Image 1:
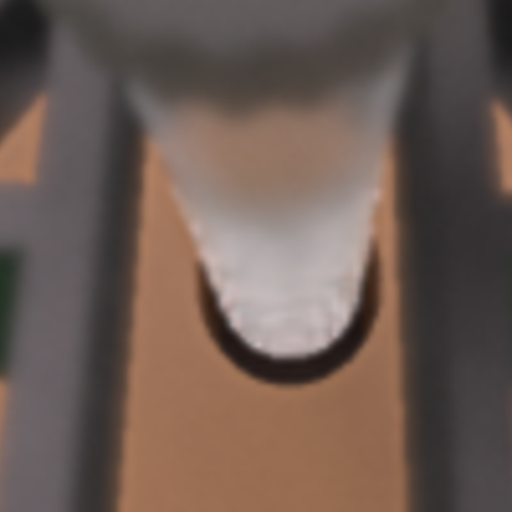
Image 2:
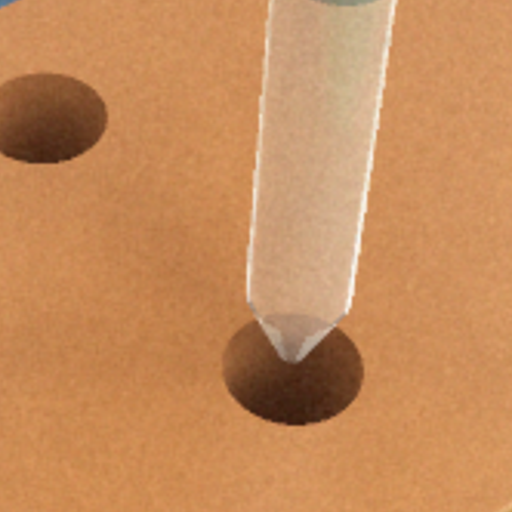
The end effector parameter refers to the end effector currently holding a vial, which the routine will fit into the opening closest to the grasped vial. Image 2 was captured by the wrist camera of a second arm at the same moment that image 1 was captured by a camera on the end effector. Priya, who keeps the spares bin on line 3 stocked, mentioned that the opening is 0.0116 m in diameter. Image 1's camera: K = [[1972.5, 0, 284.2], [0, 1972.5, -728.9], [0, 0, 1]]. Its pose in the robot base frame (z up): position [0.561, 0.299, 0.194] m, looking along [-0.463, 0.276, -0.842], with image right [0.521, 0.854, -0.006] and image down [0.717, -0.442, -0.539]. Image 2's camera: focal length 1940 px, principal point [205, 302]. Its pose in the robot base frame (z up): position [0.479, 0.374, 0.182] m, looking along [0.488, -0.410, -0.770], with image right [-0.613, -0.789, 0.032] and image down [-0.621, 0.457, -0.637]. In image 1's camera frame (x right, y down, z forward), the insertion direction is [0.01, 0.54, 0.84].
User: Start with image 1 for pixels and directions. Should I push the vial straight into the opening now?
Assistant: Yes. It's lined up and straight, so slide it straight in.
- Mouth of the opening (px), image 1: [289, 279]
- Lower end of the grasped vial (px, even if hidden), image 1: [290, 288]
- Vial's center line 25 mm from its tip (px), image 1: [285, 239]
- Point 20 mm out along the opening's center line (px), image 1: [287, 239]
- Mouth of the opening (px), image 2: [292, 367]
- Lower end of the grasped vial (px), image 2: [291, 352]
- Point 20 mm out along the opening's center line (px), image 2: [310, 201]
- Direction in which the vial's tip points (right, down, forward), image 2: [-0.04, 0.64, 0.77]
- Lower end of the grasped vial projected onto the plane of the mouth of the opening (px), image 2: [290, 361]
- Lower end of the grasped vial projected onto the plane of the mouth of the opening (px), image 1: [290, 290]
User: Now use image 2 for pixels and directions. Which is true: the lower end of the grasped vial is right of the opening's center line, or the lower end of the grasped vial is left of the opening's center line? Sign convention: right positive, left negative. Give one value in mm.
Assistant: 0
